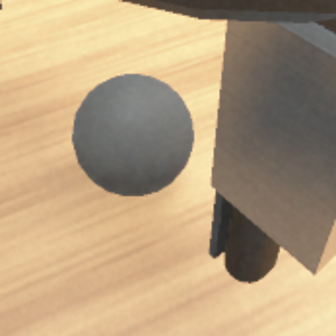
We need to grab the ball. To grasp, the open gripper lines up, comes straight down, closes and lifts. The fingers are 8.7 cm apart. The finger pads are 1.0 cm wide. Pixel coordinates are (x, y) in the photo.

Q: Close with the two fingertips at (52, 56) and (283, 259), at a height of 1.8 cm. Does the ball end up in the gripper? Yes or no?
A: Yes
